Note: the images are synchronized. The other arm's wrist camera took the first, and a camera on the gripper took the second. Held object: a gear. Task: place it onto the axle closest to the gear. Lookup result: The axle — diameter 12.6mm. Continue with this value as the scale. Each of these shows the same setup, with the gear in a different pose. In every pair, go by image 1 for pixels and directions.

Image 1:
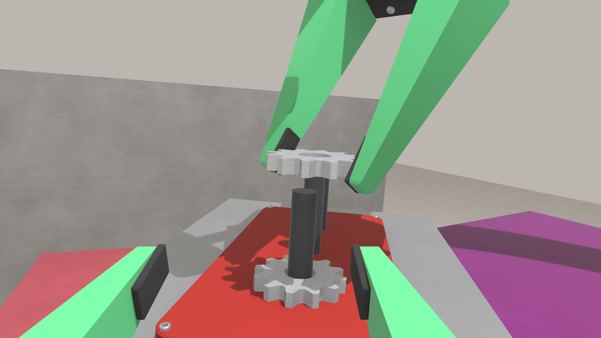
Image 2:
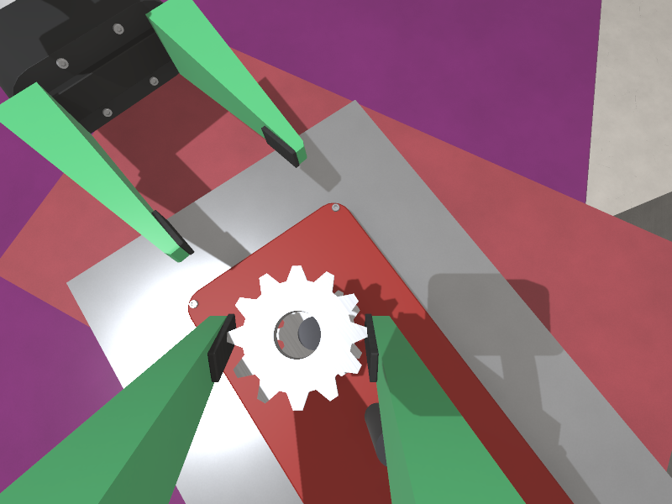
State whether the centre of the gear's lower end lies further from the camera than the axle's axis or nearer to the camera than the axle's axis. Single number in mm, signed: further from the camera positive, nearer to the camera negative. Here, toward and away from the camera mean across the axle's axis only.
-2.8

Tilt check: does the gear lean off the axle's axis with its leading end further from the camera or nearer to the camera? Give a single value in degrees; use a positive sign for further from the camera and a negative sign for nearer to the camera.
0
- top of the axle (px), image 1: (304, 190)
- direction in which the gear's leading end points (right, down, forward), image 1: [-0.06, 0.99, 0.16]

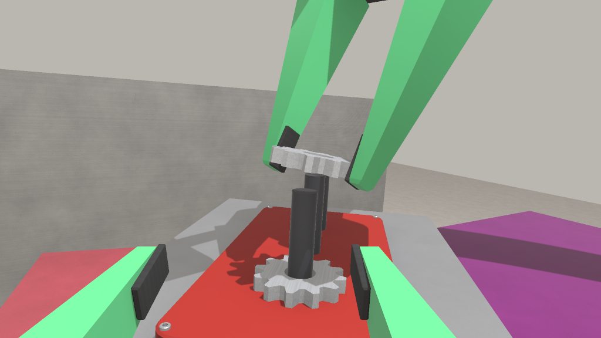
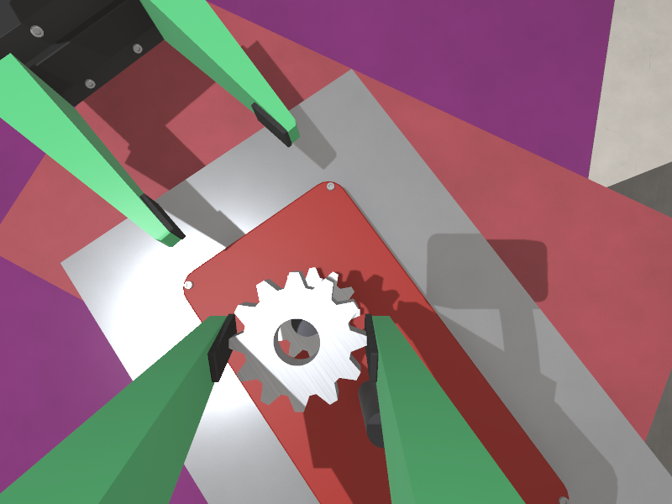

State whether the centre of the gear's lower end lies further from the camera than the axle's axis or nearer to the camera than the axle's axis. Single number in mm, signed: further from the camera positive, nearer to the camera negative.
2.8

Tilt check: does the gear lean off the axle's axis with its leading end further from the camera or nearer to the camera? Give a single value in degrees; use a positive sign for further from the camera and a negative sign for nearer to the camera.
-3
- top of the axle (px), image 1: (304, 190)
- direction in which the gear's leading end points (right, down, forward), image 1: [-0.19, 0.98, 0.10]
